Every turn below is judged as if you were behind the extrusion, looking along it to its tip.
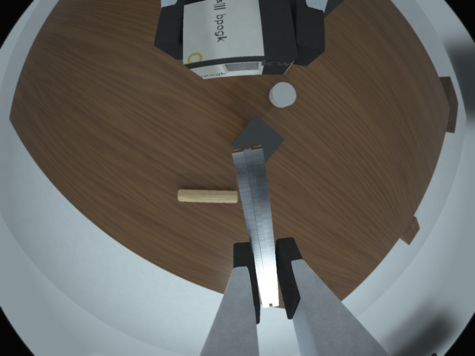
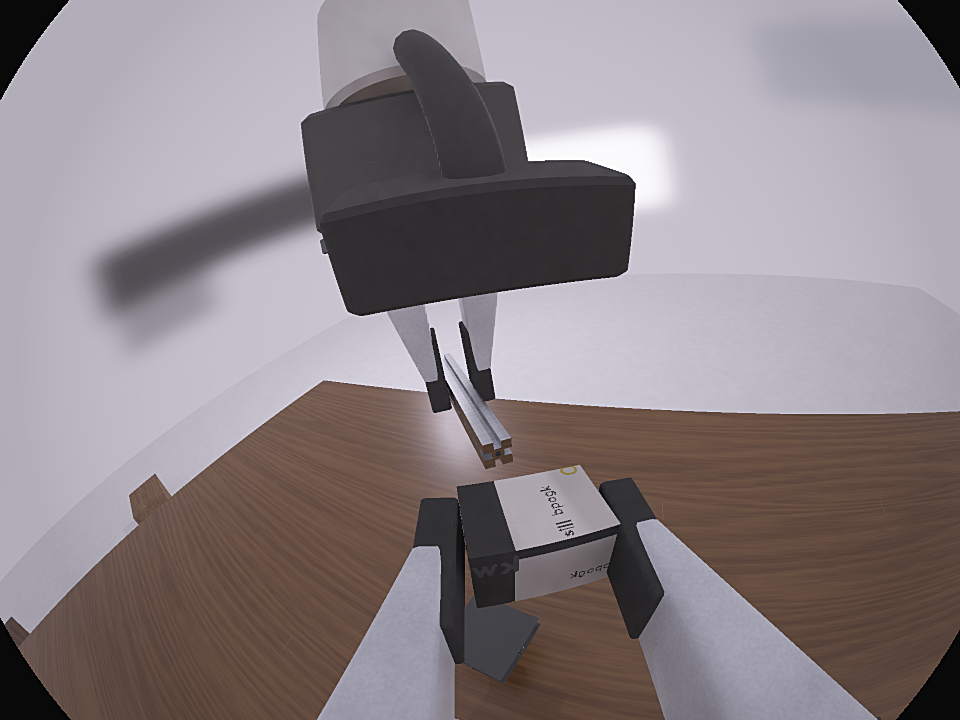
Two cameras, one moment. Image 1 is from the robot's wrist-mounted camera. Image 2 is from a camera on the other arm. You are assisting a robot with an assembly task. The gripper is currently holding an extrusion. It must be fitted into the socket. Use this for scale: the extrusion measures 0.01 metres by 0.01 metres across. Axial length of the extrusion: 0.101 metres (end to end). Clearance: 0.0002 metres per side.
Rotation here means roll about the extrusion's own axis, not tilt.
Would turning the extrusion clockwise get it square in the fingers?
Yes
